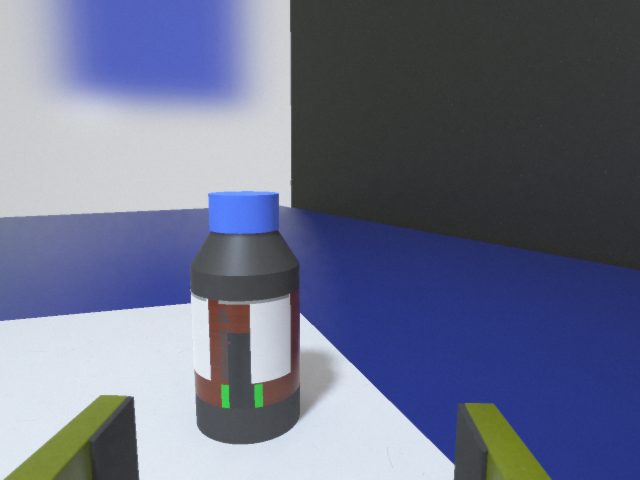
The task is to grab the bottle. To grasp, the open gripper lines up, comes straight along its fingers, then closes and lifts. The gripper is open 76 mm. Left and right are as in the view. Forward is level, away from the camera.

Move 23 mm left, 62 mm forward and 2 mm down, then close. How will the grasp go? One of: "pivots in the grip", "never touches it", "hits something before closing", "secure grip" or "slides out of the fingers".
never touches it

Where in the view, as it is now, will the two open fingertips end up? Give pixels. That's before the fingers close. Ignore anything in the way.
(139, 347) and (343, 350)

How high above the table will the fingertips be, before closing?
40 mm

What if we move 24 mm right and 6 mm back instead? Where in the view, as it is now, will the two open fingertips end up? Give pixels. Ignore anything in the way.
(231, 454) and (570, 463)
